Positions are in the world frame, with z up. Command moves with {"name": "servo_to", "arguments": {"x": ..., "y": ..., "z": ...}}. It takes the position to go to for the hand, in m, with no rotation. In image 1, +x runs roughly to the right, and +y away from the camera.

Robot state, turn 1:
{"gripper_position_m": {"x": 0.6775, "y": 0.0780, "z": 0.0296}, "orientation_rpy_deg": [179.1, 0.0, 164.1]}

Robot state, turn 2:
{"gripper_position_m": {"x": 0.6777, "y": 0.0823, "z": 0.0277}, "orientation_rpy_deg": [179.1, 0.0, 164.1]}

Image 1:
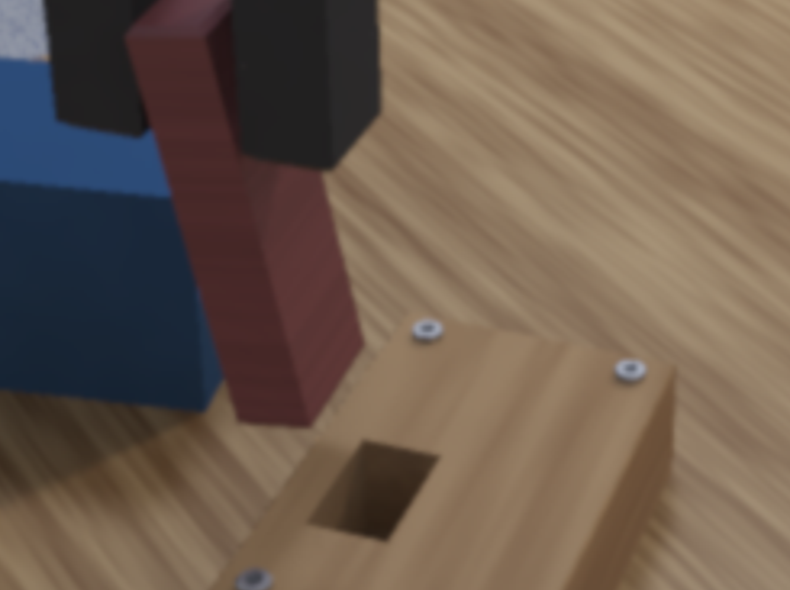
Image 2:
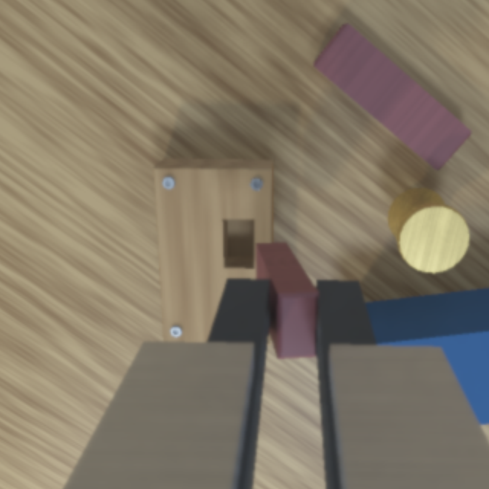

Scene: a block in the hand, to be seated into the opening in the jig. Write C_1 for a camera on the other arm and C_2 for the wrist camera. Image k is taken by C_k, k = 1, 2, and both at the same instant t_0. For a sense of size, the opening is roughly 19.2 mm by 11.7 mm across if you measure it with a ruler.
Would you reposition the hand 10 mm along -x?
{"name": "servo_to", "arguments": {"x": 0.6677, "y": 0.0823, "z": 0.0277}}

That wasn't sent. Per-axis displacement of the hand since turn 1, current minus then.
{"x": 0.0002, "y": 0.0043, "z": -0.0019}

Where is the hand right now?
{"x": 0.6777, "y": 0.0823, "z": 0.0277}
